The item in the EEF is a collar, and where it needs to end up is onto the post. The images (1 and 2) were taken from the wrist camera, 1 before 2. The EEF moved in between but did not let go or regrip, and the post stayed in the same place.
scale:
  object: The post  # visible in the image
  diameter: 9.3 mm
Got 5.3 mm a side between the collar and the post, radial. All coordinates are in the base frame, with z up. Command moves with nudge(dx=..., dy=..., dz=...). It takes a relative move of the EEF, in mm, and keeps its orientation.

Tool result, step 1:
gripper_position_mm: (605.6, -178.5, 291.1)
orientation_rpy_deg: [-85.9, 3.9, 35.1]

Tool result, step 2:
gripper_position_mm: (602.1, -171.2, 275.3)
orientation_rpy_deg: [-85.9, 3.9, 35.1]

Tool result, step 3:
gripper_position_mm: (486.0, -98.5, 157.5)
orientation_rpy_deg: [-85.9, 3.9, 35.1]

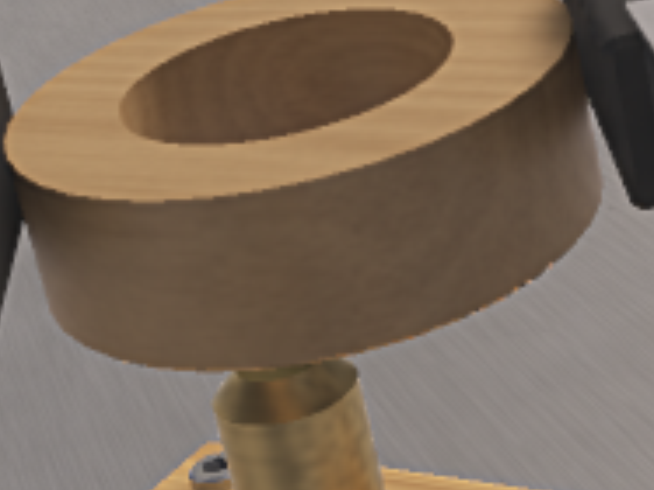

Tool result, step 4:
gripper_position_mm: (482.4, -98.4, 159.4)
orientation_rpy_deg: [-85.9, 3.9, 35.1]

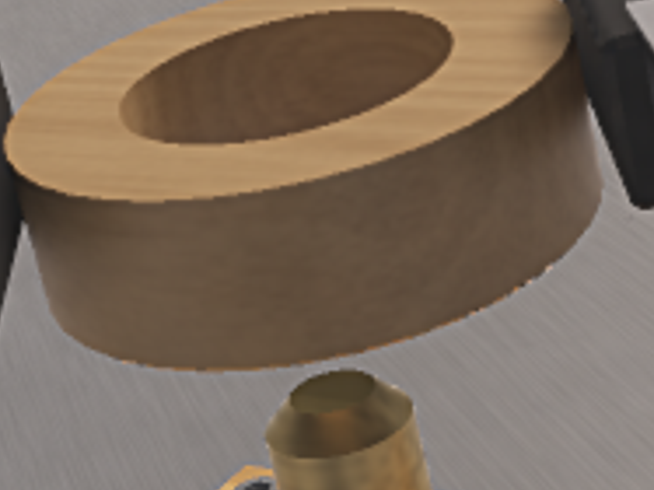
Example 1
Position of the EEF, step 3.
(486.0, -98.5, 157.5)
